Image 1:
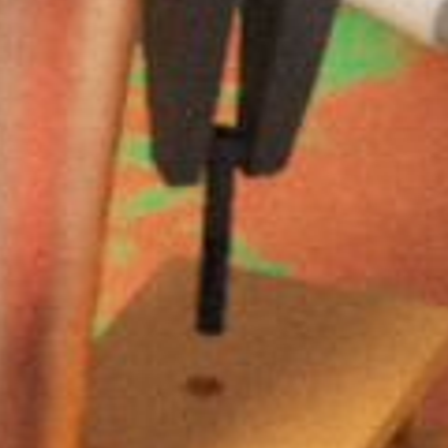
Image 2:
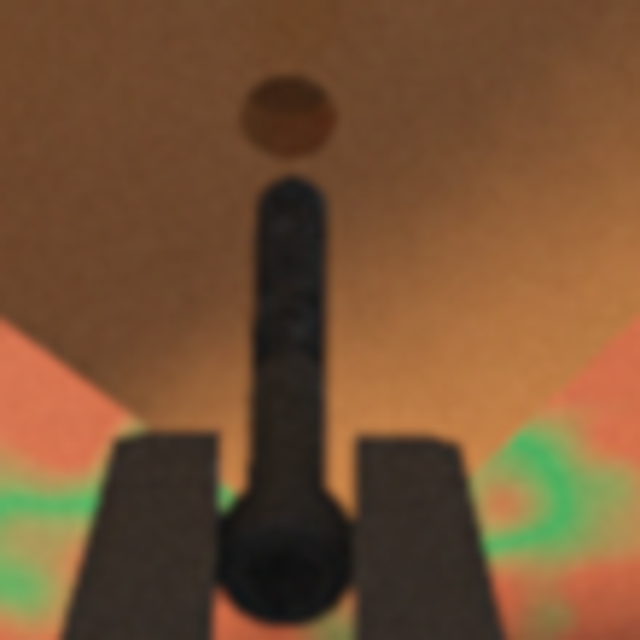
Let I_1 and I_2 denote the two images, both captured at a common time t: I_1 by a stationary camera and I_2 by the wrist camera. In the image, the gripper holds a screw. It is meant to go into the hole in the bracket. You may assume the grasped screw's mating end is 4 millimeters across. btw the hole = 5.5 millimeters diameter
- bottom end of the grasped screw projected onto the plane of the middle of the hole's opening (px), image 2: (294, 117)
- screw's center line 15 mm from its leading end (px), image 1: (217, 222)
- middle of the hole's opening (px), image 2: (288, 117)
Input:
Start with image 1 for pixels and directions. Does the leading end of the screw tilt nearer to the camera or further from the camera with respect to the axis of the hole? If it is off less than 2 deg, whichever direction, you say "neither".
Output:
neither
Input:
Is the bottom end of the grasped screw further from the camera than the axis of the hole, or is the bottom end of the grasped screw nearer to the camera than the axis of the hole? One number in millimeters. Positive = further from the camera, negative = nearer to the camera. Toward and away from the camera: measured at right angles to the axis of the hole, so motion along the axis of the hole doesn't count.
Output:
0.1
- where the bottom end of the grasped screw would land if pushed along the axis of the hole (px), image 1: (206, 386)
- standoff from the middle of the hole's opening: 8.0 mm
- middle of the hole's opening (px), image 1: (203, 386)
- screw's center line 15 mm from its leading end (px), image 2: (288, 395)
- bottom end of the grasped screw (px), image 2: (292, 205)
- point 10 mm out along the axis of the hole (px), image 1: (208, 316)
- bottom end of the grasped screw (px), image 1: (210, 330)
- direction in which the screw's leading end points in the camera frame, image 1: [0.01, 0.79, 0.61]
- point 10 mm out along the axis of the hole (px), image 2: (285, 228)
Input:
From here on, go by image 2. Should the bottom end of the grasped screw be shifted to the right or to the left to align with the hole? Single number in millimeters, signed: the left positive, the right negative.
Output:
0.3
